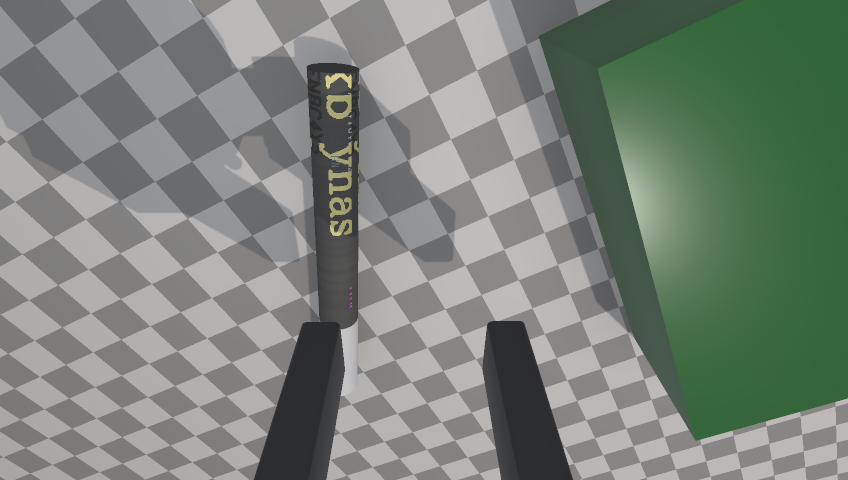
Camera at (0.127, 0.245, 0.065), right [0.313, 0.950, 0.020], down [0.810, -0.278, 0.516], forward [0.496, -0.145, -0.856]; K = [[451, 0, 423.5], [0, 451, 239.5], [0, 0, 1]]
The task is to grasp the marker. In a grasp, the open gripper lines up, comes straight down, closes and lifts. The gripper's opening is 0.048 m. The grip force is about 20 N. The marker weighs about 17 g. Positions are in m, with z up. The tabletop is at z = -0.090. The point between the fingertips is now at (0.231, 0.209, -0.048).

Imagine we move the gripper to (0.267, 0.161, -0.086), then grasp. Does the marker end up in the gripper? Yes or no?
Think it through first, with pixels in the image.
Open fingertips: (289, 366) and (392, 365)
Their height above the table: 0.004 m
Way in: clear.
The fingers overlap it by 0.012 m from their tips.
Width at the pads: 0.016 m
Once gripped, the pads press on it head-on.
Weight: about 17 g
Center of mass: (337, 258), 0.062 m horizontally from the middle of where it's gripped
The pads can hold that.
Answer: Yes

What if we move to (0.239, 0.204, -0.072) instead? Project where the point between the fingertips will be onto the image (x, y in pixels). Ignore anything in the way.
(406, 318)

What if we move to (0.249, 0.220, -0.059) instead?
(455, 349)
